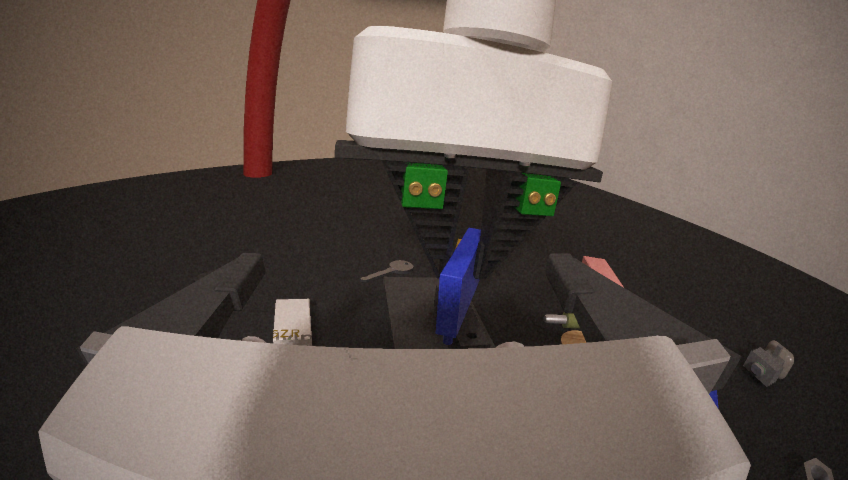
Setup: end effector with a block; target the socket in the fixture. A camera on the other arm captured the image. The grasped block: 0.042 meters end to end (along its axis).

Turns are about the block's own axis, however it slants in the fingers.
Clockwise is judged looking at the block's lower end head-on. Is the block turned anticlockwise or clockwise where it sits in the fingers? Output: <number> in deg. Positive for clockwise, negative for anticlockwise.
-27
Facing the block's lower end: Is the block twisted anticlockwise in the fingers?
yes
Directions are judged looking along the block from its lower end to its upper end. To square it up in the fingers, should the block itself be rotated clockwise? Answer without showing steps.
yes
